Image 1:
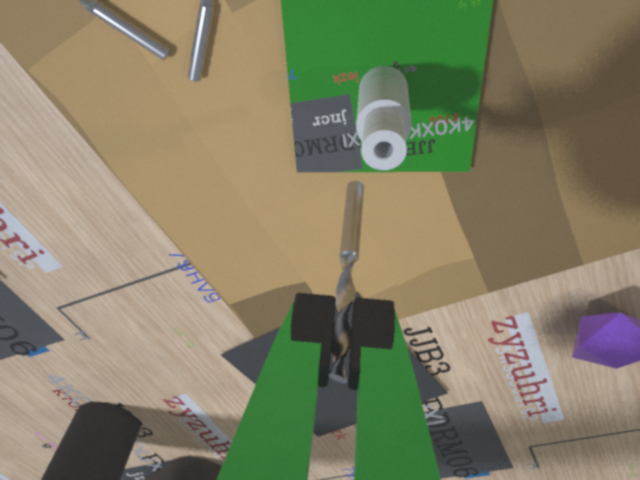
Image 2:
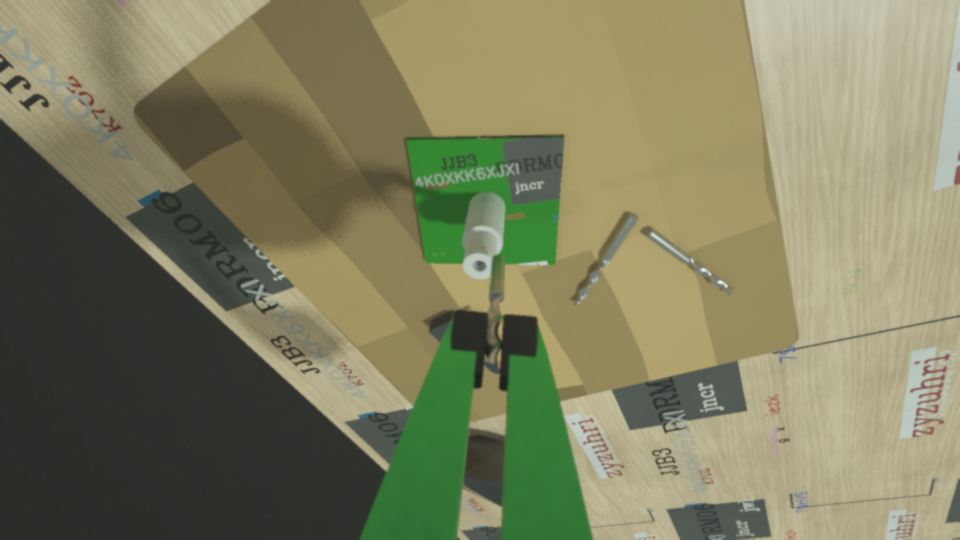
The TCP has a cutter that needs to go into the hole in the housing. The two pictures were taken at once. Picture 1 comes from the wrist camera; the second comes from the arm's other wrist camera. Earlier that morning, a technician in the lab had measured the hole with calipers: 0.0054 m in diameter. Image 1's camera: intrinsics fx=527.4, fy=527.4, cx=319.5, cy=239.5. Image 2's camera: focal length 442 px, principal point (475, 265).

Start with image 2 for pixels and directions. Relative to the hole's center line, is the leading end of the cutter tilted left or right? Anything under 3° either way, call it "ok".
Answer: ok

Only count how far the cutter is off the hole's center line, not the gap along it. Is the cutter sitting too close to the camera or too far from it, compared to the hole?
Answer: Too close

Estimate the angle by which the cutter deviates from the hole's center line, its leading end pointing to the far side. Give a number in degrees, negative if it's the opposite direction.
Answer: 11

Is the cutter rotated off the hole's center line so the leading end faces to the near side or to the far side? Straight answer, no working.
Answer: Far side
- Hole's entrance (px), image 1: (383, 150)
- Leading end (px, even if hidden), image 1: (355, 186)
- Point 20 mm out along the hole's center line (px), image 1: (384, 189)
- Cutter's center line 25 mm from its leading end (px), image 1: (349, 254)
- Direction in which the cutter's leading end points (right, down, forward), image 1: [0.11, -0.75, 0.65]
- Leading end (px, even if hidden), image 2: (498, 259)
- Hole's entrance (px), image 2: (479, 266)
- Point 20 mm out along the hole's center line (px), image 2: (474, 302)
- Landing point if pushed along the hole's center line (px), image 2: (499, 250)
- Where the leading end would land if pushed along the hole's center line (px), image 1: (356, 175)

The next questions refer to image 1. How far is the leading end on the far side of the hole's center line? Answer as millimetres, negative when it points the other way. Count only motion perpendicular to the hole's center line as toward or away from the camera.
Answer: 8.0

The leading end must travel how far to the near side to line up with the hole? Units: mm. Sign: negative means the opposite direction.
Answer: 8.0
